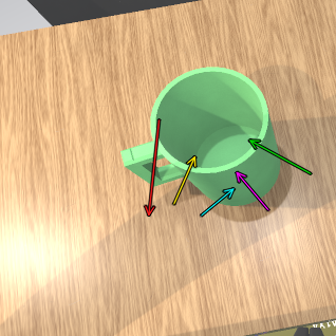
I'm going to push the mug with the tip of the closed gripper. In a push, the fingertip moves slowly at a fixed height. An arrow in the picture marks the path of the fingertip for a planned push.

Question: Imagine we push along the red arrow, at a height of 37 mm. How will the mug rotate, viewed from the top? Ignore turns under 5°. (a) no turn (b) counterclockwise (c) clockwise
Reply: b

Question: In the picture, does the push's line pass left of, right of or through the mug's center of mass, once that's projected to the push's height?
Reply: Left of it

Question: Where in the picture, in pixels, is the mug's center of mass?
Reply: [220, 150]
